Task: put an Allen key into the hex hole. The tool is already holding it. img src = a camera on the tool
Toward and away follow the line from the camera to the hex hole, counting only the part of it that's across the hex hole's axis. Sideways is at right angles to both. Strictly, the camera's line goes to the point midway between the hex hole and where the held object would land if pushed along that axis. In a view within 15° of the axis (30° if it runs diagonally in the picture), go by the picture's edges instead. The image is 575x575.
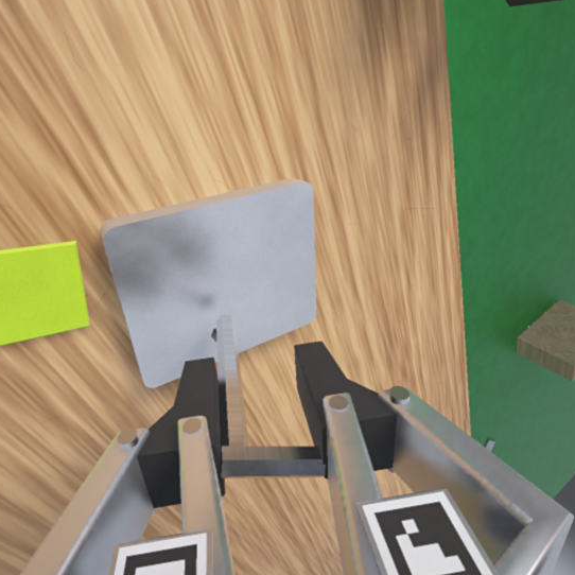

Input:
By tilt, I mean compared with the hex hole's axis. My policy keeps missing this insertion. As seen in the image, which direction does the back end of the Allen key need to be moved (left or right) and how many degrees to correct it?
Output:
Right, 19 degrees
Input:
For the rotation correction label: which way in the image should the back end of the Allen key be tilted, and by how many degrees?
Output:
Right, 19°
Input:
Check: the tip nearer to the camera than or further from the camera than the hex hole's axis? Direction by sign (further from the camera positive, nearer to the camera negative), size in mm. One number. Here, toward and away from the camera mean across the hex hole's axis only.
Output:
-11.1
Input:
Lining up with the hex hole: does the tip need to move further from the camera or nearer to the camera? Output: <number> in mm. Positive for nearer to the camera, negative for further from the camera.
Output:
-11.1
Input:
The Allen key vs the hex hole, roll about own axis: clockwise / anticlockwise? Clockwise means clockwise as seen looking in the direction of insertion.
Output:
Clockwise
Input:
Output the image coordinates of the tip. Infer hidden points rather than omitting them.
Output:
(225, 321)
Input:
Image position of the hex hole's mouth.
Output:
(219, 334)
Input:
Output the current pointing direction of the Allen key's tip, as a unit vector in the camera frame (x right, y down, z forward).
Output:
[-0.10, -0.39, 0.92]
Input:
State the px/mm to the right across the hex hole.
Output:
2.3
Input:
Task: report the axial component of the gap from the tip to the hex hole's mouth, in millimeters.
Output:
9.6 mm
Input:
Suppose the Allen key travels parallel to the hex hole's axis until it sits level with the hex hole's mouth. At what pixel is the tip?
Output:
(216, 310)
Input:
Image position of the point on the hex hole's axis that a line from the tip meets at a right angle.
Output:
(227, 345)
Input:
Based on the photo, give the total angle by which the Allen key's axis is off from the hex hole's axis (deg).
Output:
21°
